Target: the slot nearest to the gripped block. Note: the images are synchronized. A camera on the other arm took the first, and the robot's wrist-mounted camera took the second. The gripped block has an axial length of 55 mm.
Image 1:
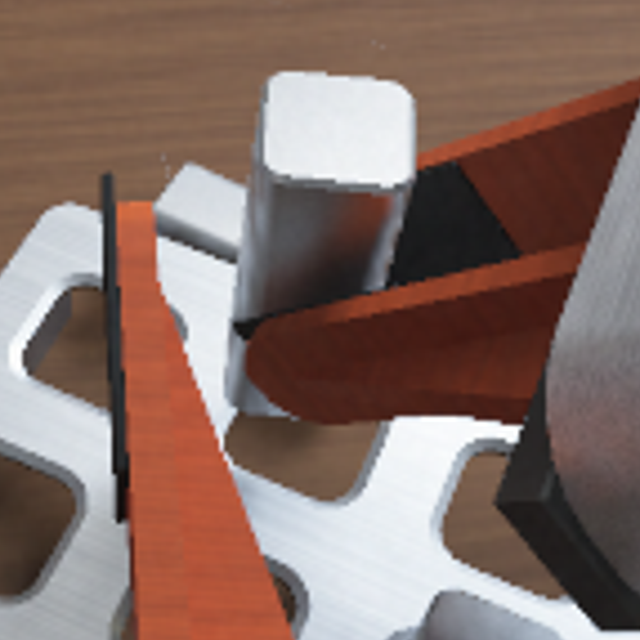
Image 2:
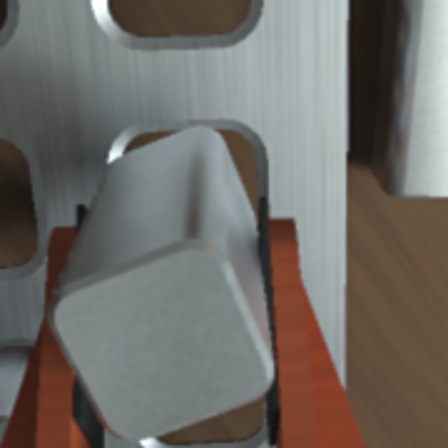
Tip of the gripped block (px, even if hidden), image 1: (287,367)
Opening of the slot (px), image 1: (303,427)
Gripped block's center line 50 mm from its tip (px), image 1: (332,151)
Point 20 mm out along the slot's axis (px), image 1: (320,360)
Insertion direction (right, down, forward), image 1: [-0.05, 0.57, 0.82]
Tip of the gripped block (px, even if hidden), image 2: (180,199)
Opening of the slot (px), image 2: (191,198)
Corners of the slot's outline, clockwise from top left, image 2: (117,134), (256,129), (260,258), (129,264)
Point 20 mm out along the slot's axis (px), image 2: (189,235)
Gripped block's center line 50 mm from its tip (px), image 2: (164,330)
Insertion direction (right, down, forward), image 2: [-0.08, -0.42, 0.90]
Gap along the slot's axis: 17 mm
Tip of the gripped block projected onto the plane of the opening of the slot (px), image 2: (181,171)
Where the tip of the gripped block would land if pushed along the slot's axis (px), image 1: (274,422)
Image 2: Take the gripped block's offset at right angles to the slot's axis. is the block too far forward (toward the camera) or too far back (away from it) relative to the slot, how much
too far forward, 5 mm
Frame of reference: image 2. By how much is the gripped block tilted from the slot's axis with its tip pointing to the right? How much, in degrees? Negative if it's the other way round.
1
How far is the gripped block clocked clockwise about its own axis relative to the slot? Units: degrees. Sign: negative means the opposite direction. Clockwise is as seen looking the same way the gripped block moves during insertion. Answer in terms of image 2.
-20
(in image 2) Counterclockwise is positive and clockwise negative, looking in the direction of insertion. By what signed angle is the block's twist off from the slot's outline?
+20°
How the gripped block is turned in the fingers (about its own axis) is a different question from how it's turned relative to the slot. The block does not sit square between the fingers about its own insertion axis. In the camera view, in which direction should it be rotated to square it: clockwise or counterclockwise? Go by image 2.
Clockwise
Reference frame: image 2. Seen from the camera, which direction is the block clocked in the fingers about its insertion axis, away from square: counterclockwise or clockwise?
counterclockwise
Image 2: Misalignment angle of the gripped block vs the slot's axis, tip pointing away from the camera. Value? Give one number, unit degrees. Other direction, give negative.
0
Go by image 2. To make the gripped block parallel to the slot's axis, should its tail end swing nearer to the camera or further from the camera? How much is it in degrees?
0°
